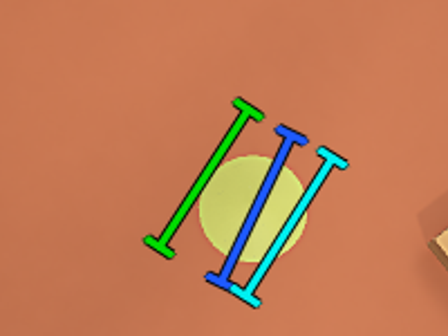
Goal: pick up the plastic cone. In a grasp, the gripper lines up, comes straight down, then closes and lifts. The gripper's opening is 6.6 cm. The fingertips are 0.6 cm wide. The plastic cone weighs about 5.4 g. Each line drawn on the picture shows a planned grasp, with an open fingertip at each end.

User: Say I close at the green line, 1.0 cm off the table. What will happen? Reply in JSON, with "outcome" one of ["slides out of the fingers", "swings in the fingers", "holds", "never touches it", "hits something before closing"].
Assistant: {"outcome": "never touches it"}
